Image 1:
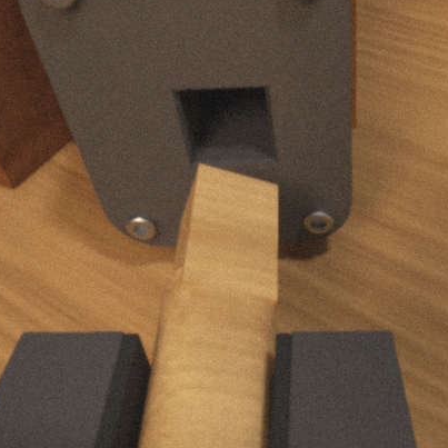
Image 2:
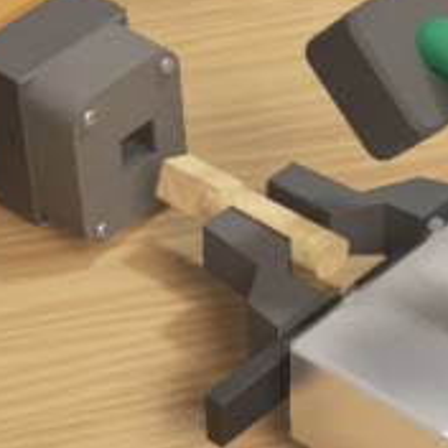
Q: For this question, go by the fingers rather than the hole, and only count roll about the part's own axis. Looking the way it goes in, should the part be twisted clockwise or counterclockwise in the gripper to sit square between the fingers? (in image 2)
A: It should be twisted counterclockwise in the gripper.

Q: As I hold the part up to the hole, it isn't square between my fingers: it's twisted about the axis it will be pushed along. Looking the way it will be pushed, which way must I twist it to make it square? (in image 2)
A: Counterclockwise

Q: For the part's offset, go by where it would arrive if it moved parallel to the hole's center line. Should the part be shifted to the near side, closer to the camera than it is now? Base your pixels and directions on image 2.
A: Yes

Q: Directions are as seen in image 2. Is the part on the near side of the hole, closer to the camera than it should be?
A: No

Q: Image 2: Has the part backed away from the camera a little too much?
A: Yes

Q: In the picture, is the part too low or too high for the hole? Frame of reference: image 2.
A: It's too low in the picture.

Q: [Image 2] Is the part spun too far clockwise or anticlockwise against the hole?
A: clockwise

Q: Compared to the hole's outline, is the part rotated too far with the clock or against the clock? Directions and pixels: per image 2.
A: with

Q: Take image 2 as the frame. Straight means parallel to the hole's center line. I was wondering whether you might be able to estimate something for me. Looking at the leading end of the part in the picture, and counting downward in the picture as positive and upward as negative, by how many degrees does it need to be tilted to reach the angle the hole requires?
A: -2°
